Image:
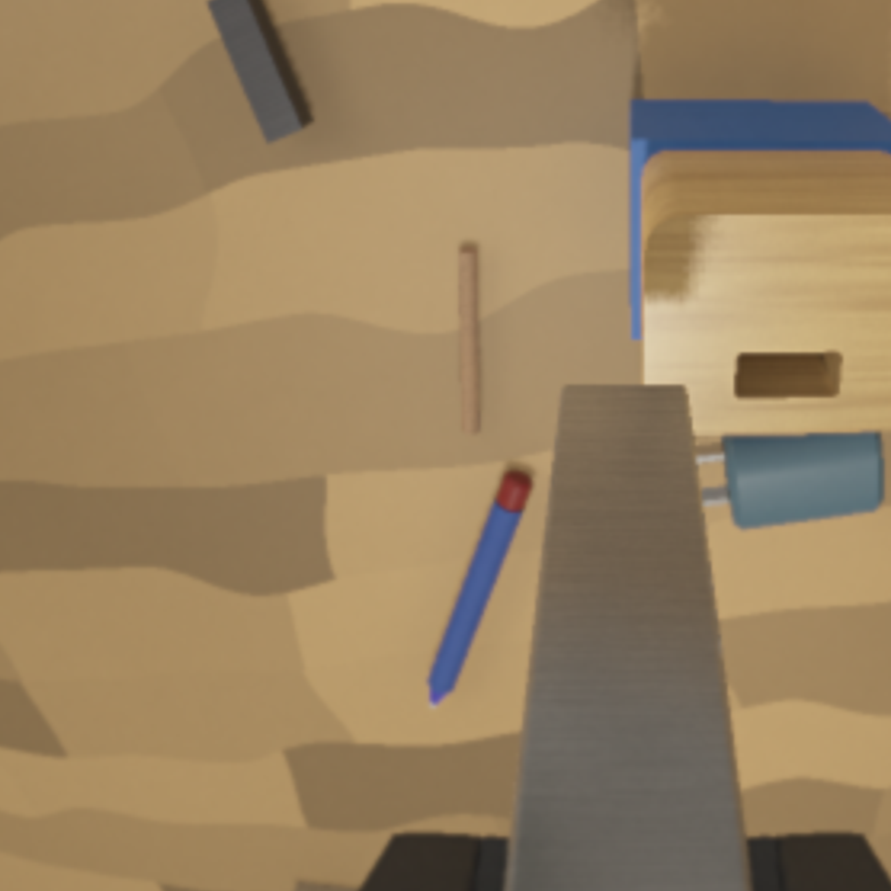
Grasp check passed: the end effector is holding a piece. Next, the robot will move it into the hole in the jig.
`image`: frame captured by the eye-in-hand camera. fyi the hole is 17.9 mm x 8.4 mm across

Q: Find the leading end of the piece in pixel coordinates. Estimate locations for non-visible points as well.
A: [624, 407]

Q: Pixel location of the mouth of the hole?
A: [788, 375]

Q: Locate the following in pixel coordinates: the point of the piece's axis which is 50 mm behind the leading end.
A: [625, 631]

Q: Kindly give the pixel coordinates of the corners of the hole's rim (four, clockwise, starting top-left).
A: [735, 353], [843, 351], [839, 397], [733, 399]

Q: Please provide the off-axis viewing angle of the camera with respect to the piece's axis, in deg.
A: 27°

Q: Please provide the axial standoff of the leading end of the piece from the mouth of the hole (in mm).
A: 25.7 mm

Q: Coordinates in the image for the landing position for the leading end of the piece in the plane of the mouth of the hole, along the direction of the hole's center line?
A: [624, 337]

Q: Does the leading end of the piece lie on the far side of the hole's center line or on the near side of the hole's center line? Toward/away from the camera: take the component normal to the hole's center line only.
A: Near side

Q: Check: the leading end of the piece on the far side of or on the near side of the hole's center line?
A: Near side

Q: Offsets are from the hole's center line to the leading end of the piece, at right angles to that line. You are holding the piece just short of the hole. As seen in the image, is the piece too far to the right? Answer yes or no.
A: No

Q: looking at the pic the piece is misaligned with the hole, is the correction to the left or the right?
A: to the right

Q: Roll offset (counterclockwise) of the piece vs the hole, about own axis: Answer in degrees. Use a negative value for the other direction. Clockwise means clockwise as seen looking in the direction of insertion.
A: 0
